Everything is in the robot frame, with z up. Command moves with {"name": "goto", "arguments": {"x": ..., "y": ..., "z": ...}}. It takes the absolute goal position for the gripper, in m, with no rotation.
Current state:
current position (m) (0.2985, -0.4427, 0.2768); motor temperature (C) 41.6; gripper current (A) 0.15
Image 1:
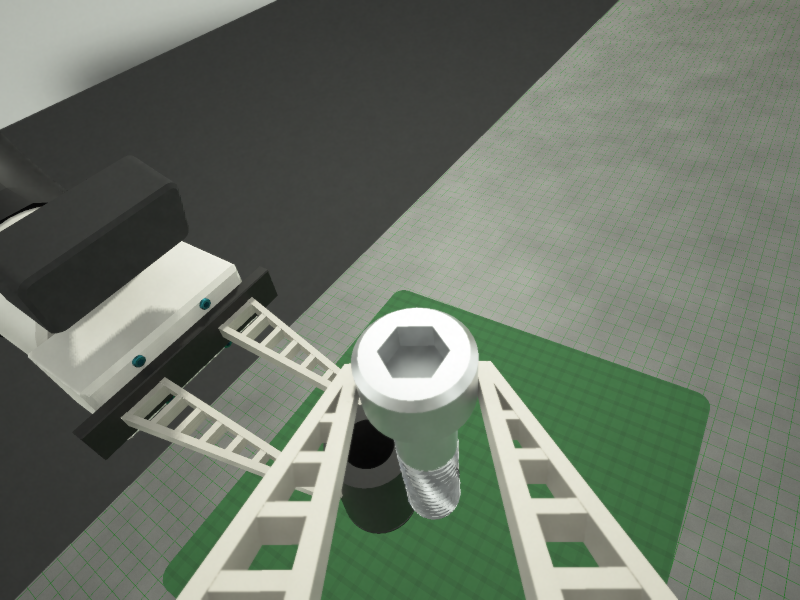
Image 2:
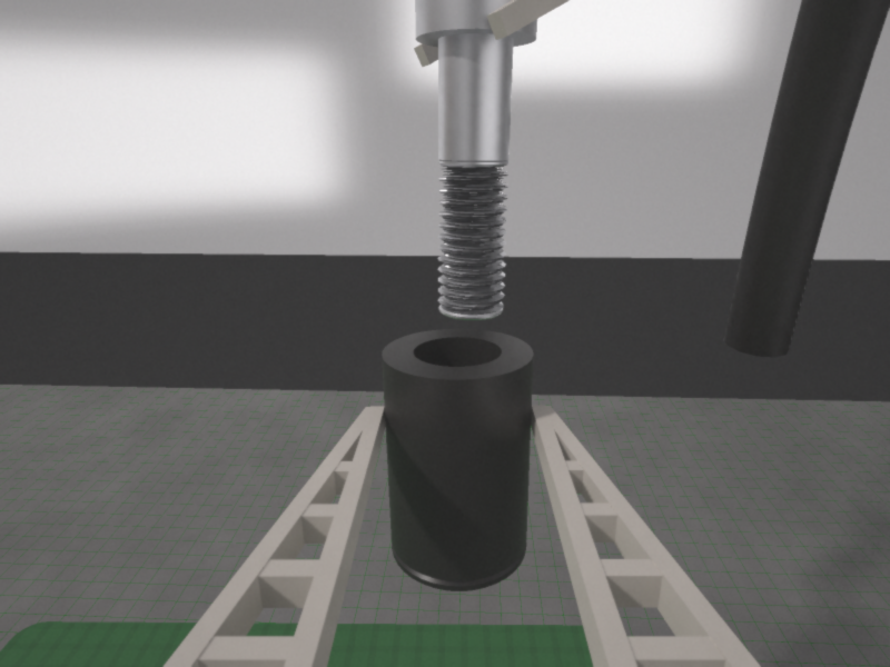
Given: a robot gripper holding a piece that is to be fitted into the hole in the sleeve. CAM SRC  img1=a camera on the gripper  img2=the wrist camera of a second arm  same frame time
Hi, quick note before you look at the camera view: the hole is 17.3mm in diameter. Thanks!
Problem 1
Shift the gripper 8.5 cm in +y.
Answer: {"name": "goto", "arguments": {"x": 0.2985, "y": -0.3577, "z": 0.2768}}
